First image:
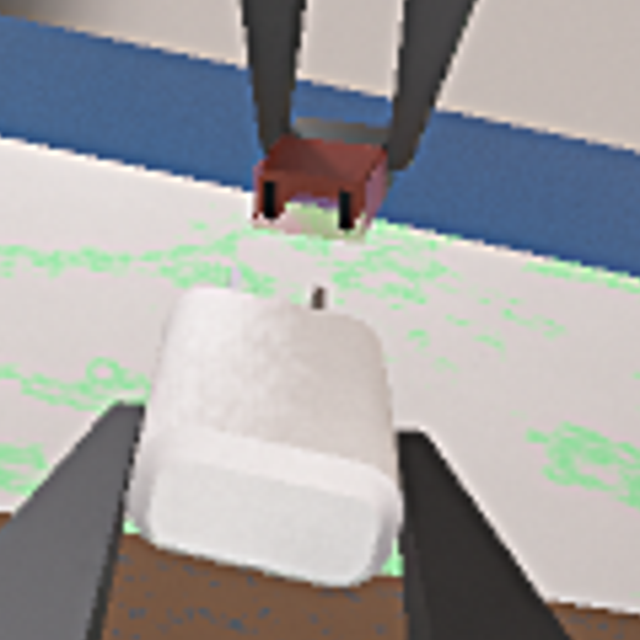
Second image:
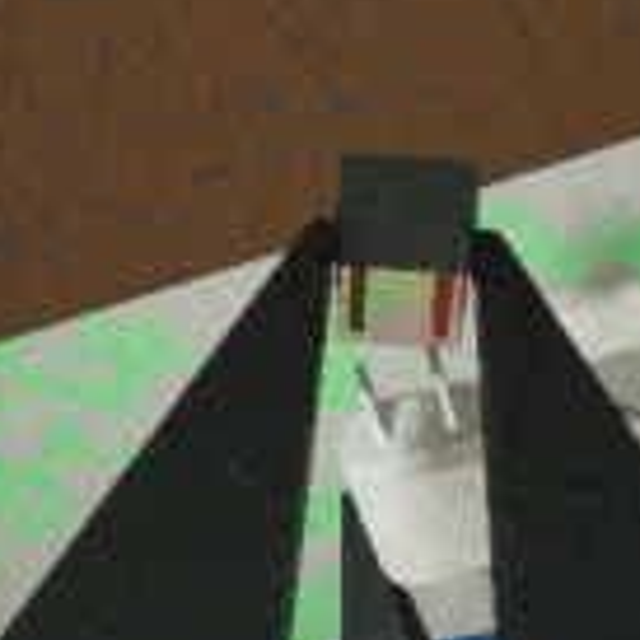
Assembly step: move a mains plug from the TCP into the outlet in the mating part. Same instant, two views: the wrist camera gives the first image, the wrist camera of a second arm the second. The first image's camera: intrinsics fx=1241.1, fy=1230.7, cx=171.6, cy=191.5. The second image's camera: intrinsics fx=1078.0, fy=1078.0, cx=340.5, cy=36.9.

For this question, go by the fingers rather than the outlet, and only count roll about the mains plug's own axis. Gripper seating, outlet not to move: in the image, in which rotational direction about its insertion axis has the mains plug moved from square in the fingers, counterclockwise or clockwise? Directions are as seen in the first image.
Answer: Clockwise
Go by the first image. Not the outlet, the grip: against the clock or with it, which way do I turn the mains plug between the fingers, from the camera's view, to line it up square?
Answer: against
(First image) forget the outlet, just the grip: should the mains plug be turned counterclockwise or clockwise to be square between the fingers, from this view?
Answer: counterclockwise
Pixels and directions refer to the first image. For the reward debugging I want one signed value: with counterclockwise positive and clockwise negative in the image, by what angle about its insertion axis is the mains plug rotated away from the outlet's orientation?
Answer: -11°
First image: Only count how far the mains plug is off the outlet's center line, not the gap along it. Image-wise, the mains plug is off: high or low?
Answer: Low
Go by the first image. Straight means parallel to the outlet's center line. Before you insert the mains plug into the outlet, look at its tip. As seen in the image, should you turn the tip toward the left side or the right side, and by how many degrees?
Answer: The right side, 14 degrees
